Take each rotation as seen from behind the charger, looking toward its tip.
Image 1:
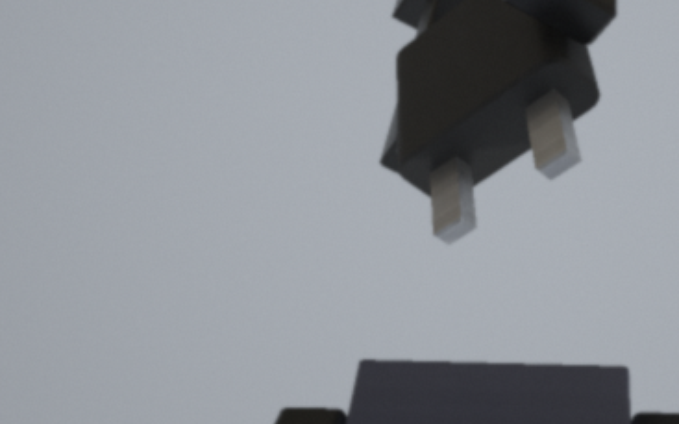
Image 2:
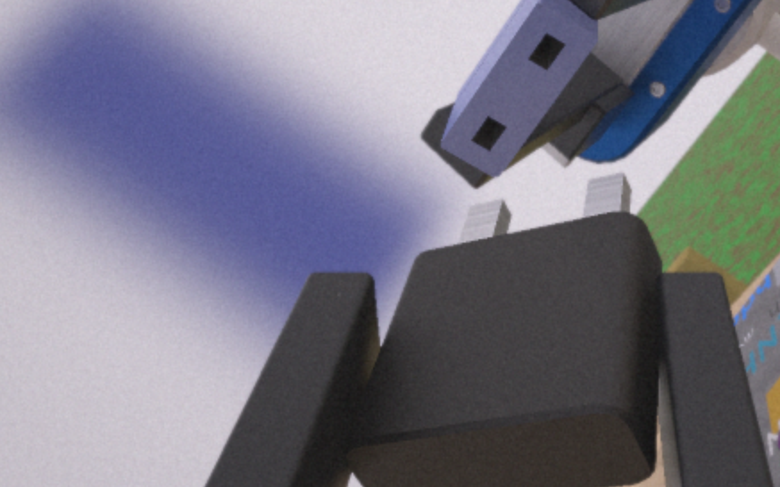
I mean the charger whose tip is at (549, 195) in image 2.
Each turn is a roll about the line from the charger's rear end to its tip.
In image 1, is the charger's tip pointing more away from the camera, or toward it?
Toward
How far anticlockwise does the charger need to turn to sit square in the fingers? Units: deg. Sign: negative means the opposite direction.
-20
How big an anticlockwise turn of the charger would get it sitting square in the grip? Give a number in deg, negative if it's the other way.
-20
